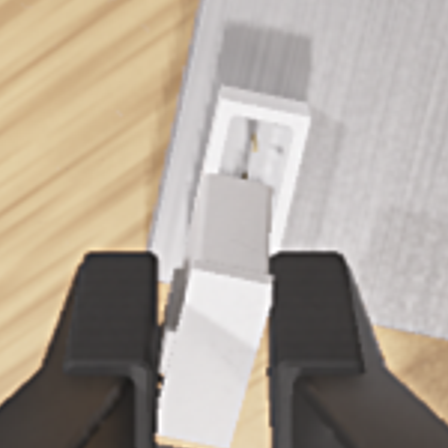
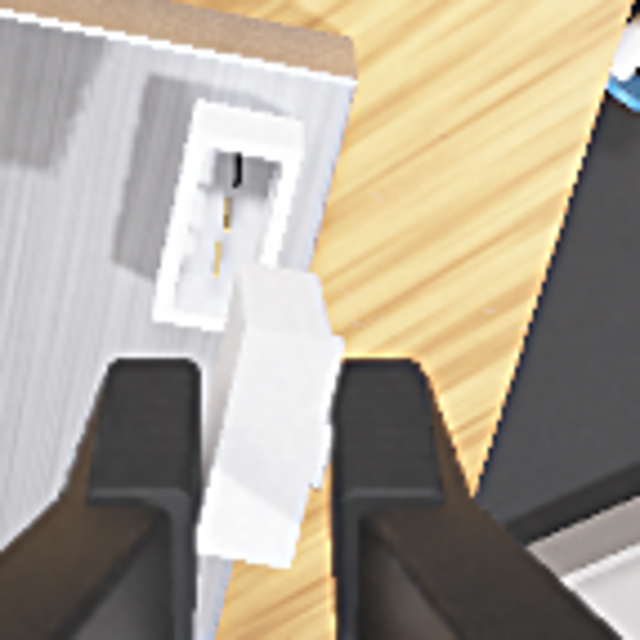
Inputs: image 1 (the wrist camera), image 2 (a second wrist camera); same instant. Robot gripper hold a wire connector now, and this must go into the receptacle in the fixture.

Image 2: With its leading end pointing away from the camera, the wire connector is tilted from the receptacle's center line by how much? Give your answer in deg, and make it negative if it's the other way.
+12
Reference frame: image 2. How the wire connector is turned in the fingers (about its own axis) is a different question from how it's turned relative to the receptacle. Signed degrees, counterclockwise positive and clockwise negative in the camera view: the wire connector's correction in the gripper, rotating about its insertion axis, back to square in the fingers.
12°
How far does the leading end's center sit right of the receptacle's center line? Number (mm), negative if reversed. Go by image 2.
+3.7
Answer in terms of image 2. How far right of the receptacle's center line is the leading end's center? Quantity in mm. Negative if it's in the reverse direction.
+3.7
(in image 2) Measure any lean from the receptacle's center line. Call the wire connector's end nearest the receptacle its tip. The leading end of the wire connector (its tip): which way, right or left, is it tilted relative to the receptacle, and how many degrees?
Left, 2°
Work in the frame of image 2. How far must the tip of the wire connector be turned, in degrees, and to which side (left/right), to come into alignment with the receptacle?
2 degrees, right
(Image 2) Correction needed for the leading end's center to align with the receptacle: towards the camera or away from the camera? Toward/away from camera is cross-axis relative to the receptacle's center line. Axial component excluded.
Towards
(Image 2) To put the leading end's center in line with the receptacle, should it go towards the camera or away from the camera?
Towards
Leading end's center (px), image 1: [220, 249]
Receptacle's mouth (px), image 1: [246, 193]
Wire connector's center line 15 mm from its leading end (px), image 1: [214, 317]
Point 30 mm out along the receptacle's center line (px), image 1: [251, 268]
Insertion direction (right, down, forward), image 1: [0.00, -0.27, 0.96]
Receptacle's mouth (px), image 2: [226, 236]
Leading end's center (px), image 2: [257, 362]
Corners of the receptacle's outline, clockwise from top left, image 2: [205, 145], [285, 161], [246, 323], [169, 309]
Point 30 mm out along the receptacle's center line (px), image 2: [220, 376]
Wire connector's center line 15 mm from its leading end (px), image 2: [264, 414]
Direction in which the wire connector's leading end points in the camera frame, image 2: [-0.04, -0.27, 0.96]
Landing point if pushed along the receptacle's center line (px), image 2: [258, 243]
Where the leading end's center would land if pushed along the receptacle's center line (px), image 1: [219, 187]
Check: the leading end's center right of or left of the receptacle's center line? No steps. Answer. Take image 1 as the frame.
Left
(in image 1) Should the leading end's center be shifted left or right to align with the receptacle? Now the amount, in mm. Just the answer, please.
3.7 mm right
